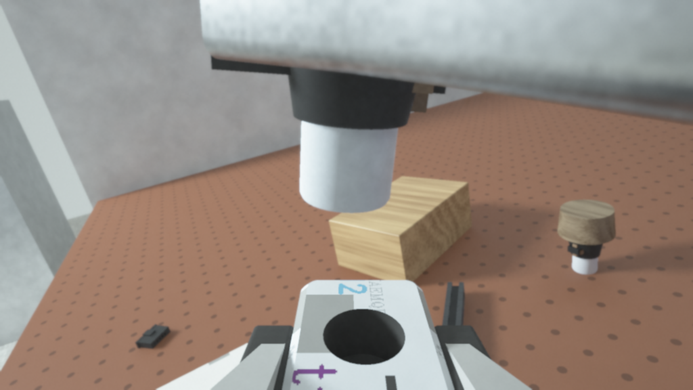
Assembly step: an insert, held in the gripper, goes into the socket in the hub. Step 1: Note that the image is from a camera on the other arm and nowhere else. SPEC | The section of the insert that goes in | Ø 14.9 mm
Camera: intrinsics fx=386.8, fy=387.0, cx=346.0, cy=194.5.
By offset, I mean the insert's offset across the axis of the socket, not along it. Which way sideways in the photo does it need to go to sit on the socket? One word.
right
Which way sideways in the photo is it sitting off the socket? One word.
left
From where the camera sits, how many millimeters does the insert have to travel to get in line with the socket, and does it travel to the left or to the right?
3.7 mm, to the right
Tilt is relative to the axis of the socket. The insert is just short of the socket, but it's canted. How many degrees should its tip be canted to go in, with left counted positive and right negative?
-4°
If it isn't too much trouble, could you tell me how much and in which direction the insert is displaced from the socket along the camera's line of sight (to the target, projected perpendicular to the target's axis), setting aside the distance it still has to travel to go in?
5.0 mm toward the camera
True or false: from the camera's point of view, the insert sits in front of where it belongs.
True
